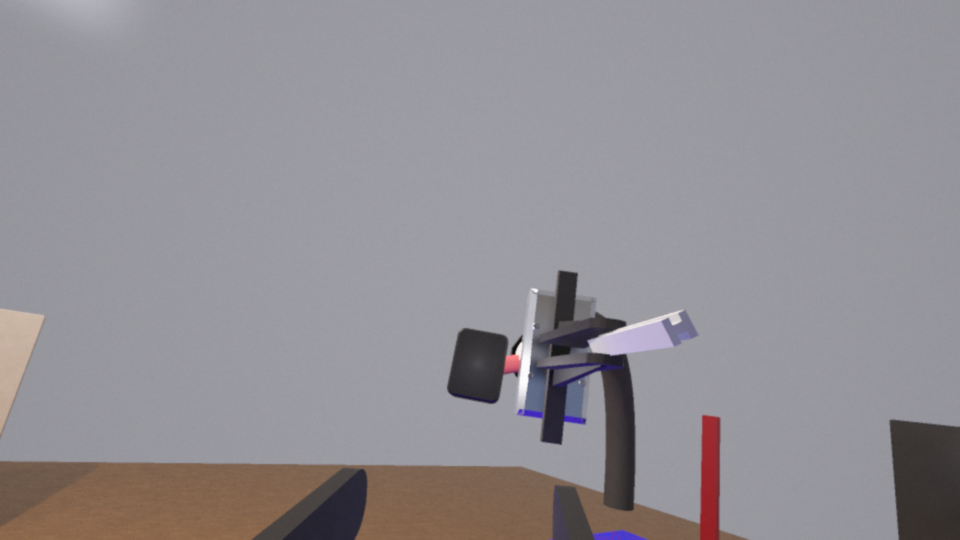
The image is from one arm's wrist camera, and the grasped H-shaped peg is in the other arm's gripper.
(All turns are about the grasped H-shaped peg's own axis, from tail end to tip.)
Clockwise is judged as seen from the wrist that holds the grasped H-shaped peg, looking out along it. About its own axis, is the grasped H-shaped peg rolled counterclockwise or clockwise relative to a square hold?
Clockwise
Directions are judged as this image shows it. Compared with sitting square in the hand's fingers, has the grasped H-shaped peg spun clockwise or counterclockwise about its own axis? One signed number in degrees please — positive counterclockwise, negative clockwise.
+31
